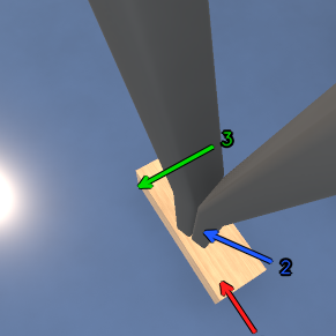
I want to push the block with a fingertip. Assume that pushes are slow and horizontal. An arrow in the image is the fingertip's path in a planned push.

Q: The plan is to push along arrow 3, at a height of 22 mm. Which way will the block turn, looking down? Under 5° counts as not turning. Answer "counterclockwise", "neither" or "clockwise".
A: counterclockwise
